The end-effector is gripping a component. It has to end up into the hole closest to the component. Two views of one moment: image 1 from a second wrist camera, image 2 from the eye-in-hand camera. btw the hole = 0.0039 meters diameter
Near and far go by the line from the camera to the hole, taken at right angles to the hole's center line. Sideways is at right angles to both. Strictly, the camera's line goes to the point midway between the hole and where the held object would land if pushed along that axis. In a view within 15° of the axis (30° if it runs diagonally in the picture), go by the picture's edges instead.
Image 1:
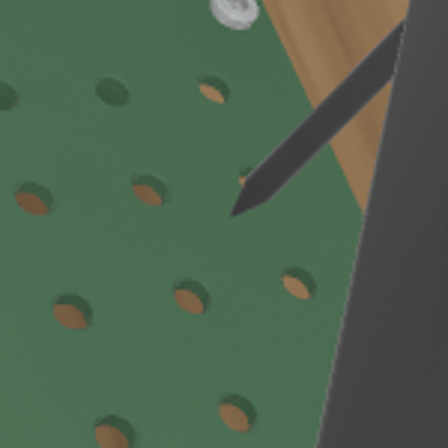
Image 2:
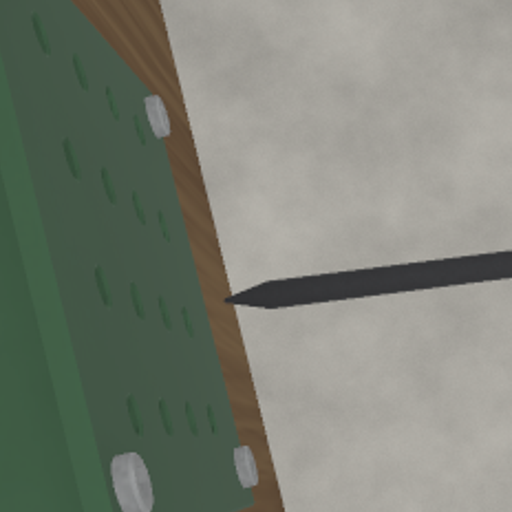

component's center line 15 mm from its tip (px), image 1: (318, 128)
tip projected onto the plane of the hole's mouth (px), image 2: (148, 319)
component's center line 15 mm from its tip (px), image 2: (359, 283)
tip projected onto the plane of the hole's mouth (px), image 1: (197, 264)
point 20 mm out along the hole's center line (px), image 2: (321, 256)
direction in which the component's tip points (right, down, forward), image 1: [-0.62, 0.64, 0.45]
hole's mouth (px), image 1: (193, 294)
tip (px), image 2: (224, 300)
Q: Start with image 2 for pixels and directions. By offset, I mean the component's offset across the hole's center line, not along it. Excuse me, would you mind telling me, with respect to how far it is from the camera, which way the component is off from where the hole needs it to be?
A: Too far from the camera
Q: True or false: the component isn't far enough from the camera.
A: False
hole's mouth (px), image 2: (137, 301)
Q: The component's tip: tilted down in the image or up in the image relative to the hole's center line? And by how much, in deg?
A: 7 degrees up
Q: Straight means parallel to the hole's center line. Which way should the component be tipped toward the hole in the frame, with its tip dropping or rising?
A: dropping
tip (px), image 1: (232, 215)
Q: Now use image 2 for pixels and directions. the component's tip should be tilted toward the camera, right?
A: yes
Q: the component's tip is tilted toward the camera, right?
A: no
